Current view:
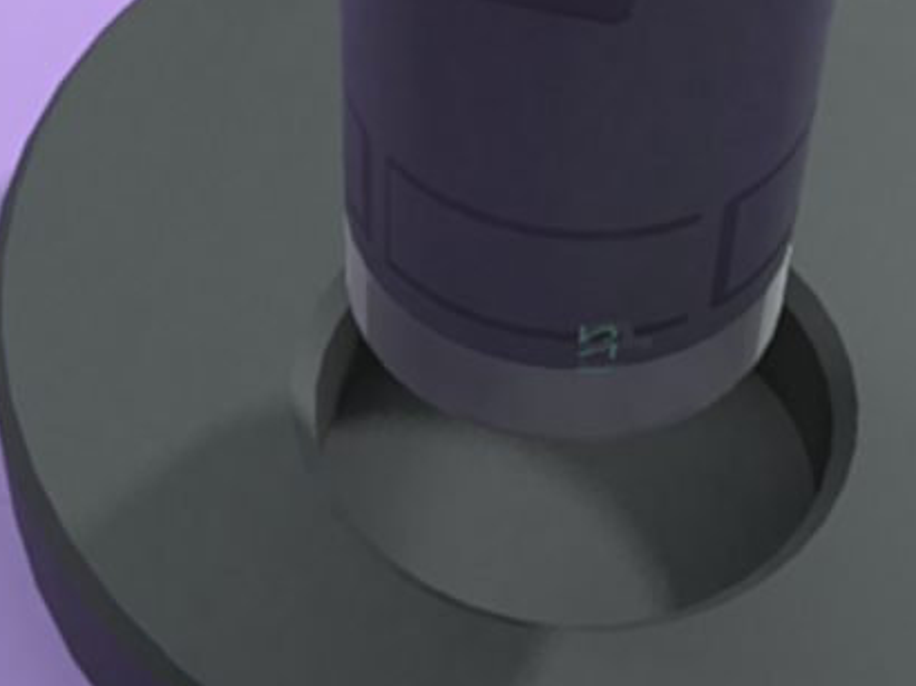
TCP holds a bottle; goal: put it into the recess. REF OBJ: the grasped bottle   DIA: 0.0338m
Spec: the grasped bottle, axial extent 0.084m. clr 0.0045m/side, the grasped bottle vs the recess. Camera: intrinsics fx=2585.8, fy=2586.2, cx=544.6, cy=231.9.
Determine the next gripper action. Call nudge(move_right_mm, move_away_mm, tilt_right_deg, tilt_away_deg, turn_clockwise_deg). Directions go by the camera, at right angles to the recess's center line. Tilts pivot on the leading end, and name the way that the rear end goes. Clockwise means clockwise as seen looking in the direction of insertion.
nudge(1.7, -0.3, 0, 0, 0)

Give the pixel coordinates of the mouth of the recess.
(575, 389)

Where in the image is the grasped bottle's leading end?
(563, 283)

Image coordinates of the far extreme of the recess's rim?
(591, 195)

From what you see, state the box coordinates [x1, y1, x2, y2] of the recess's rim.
[315, 196, 836, 610]

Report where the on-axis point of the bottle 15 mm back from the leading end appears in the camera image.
(573, 153)

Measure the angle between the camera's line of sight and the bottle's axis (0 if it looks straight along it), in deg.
40

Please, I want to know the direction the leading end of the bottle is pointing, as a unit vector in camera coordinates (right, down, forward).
[-0.04, 0.65, 0.76]

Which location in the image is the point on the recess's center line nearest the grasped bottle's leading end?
(584, 288)

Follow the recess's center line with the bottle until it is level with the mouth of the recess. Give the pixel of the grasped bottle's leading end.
(555, 384)

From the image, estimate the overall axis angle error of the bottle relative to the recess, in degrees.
0
